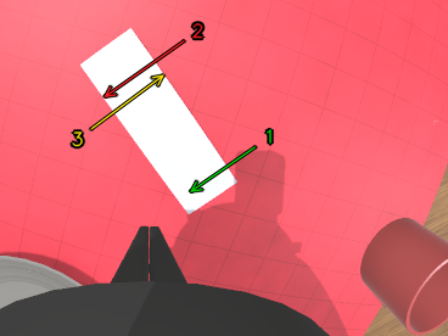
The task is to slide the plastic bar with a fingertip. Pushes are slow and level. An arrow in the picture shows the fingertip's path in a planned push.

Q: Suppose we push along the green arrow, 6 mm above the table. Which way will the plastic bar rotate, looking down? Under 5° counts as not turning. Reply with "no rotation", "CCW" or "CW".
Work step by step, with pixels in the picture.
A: The push goes from (255, 147) to (191, 191).
In the picture, it goes mostly left.
The center of mass is at (160, 123).
The push's line passes below the center of mass.
Pushing left, below the center of mass, turns it clockwise.
Answer: CW
